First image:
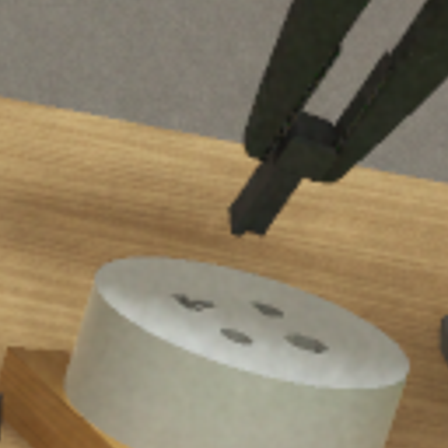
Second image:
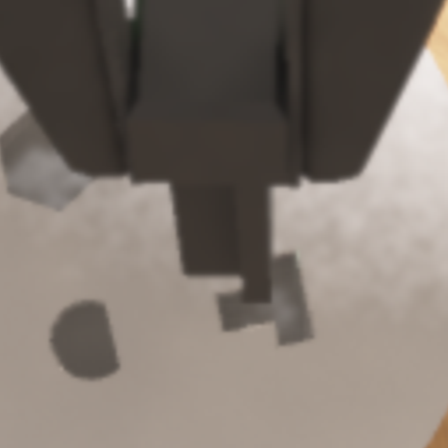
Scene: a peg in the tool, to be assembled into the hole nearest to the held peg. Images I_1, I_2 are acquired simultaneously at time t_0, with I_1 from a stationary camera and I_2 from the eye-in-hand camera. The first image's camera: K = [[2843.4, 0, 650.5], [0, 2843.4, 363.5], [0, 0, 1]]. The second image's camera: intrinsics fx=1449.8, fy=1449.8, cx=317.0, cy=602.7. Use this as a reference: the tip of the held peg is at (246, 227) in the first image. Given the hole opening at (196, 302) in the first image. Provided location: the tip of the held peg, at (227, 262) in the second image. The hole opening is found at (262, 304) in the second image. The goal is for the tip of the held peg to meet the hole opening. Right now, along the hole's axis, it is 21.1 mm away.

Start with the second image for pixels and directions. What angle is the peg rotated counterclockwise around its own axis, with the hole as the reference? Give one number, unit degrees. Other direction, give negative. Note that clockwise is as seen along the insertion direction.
-14
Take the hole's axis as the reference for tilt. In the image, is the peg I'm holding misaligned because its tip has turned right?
Yes
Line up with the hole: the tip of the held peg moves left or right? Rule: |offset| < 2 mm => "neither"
Right
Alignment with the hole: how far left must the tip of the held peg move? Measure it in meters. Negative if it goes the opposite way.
-0.005
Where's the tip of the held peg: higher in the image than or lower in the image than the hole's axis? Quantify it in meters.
Higher, 0.003 m
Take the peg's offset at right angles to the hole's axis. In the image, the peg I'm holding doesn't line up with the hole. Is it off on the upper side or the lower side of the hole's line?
upper
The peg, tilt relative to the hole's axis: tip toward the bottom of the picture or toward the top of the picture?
Down
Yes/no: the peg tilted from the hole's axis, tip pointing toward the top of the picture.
No
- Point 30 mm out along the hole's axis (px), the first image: (232, 183)
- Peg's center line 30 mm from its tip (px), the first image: (308, 136)
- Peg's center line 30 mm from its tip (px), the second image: (210, 65)
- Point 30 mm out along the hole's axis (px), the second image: (293, 283)
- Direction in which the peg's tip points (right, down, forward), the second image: [-0.02, 0.27, 0.96]
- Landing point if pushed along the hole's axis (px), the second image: (214, 280)
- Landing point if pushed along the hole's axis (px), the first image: (220, 310)
